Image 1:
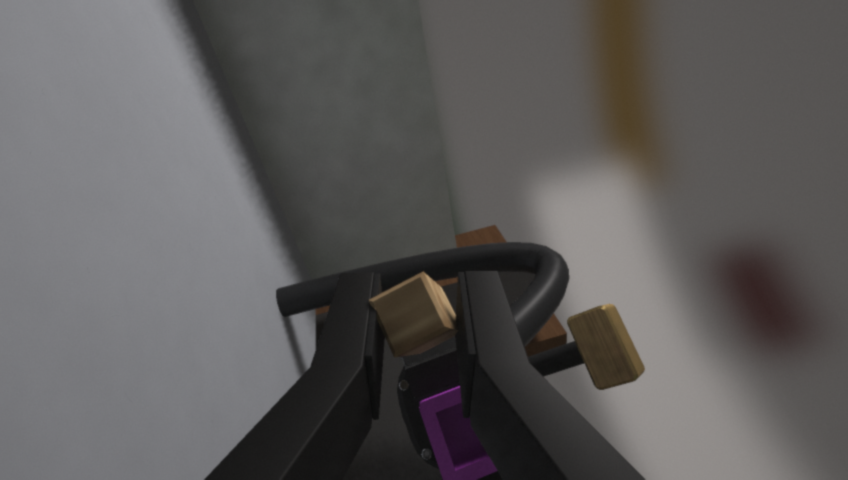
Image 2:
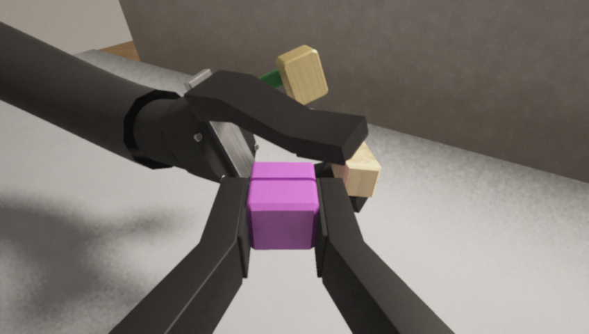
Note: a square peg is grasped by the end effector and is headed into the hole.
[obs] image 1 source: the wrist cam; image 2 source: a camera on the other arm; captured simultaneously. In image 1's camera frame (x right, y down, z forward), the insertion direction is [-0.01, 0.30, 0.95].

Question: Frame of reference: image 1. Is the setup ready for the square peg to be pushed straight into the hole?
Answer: Not yet. Swing the square peg's tail end 11 degrees right and 4 degrees up in the image, pivoting on its tip. Turn it 6 degrees clockwise, as seen from its tail end. Move the square peg 11.1 mm right and 30.7 mm down in the image. Then push it straight in.

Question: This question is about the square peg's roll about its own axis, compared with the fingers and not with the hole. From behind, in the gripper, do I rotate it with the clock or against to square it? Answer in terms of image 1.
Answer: with
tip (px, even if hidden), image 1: (431, 320)
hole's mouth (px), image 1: (471, 430)
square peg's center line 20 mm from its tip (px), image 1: (419, 316)
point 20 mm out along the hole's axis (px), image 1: (480, 441)
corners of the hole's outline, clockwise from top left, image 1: (435, 412), (486, 392), (508, 449), (455, 470)
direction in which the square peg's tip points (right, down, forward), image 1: [0.18, 0.23, 0.96]
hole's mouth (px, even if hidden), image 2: (282, 185)
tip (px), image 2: (361, 182)
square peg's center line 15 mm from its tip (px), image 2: (353, 166)
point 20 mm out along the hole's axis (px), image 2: (282, 156)
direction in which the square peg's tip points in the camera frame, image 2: [0.04, 0.44, -0.90]
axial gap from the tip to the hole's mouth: 1.7 mm
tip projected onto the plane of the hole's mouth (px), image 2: (361, 185)
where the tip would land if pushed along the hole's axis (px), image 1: (431, 321)

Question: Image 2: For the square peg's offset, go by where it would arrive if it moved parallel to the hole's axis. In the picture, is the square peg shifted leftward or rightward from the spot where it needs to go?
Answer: It's shifted rightward.

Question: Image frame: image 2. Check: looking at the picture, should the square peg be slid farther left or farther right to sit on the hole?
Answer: Farther left

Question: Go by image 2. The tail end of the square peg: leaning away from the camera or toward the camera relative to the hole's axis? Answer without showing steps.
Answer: away

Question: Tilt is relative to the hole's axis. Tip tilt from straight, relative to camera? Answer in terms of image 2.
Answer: 11° toward the camera.
